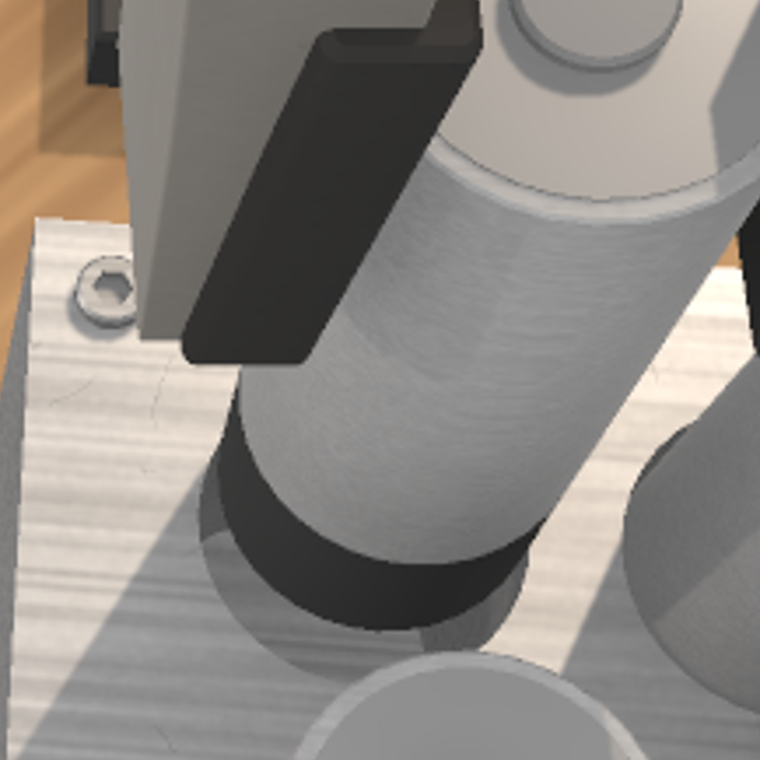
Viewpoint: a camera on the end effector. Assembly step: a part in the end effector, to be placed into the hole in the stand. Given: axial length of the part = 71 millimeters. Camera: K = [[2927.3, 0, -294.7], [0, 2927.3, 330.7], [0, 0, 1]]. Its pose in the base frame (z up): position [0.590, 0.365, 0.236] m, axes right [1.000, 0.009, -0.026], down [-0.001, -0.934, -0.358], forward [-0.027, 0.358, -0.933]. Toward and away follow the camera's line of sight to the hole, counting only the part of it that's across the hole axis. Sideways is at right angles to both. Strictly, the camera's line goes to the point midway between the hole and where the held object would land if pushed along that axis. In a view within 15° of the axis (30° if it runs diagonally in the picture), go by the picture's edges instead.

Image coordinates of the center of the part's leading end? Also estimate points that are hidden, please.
[377, 478]
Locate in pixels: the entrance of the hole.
[363, 525]
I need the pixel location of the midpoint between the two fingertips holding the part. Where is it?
[509, 186]
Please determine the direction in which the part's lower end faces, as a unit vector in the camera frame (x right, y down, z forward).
[0.08, 0.35, 0.93]
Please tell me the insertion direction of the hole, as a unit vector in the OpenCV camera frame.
[0.03, 0.36, 0.93]
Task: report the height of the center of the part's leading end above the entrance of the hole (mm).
5
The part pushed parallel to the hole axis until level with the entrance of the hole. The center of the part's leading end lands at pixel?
[362, 503]
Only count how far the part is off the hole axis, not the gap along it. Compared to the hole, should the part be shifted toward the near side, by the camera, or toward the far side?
Toward the near side, 1 mm.
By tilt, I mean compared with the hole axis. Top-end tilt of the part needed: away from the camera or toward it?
The top end needs tilting 2° away from the camera.
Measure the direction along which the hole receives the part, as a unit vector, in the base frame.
[0.00, 0.00, -1.00]
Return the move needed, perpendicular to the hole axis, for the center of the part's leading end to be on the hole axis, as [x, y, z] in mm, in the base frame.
[0.0, -1.6, 0.0]
